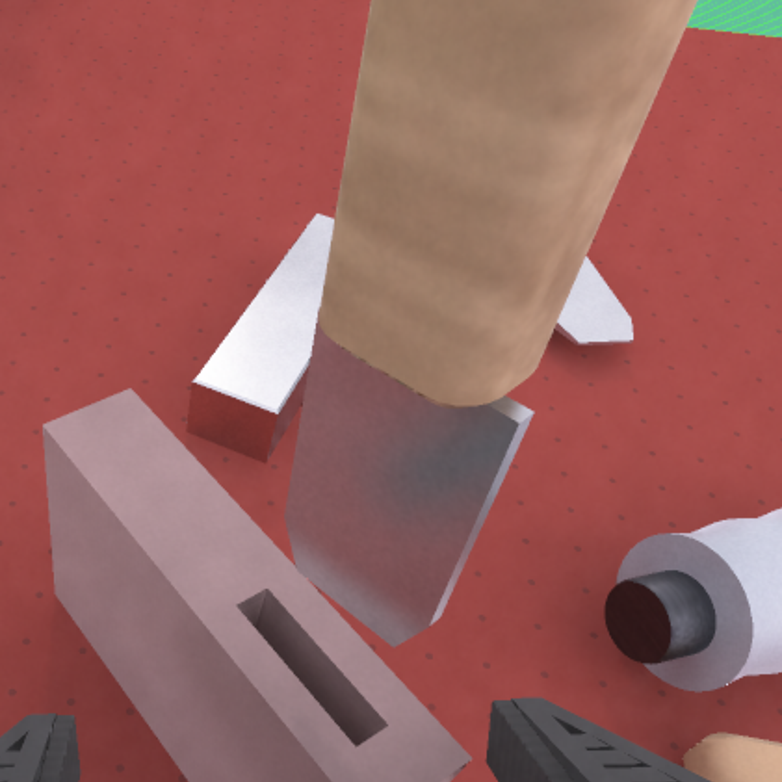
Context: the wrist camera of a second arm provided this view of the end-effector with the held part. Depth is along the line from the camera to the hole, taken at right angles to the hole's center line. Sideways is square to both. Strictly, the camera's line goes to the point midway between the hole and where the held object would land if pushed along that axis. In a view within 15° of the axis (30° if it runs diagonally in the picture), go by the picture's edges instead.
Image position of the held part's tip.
(346, 605)
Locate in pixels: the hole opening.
(309, 662)
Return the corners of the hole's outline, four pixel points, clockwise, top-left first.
(235, 605), (267, 587), (388, 725), (356, 747)
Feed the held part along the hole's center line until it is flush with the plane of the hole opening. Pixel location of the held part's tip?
(324, 653)
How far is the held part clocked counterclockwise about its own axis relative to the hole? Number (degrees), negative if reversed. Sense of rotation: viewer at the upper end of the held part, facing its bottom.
7
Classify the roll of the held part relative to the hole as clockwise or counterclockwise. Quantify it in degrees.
7 degrees counterclockwise
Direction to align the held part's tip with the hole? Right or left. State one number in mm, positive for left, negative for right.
1.3
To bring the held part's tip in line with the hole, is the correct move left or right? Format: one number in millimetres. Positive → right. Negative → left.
-1.3
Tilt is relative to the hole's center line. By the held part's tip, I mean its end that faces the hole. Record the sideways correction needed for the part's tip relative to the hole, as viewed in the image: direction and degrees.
Left, 5°
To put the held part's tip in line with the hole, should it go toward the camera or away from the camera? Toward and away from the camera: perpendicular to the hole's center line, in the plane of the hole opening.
toward
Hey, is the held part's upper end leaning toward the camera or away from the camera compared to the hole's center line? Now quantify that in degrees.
0 degrees
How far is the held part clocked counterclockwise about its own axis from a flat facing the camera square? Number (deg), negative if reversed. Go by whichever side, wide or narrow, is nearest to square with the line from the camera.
-28
